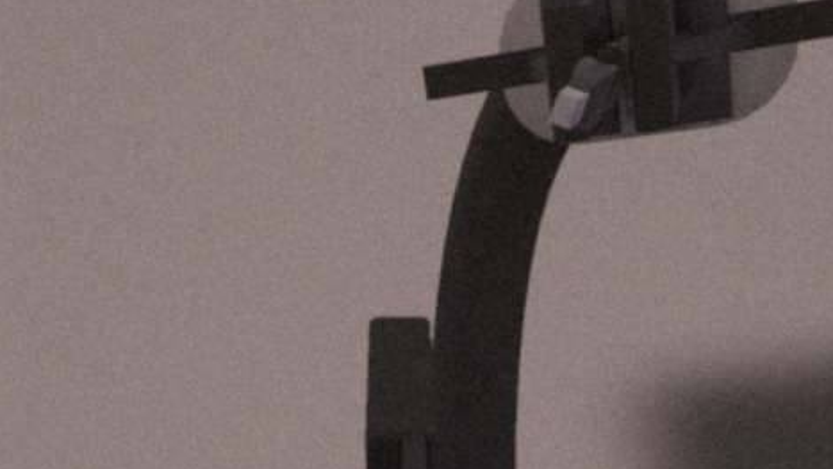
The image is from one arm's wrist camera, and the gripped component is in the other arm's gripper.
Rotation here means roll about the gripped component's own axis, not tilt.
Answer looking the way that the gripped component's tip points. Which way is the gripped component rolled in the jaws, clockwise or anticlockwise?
Anticlockwise

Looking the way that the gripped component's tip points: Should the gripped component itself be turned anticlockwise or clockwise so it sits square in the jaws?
Clockwise

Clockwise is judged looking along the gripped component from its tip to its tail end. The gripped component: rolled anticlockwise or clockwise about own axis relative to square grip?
Clockwise
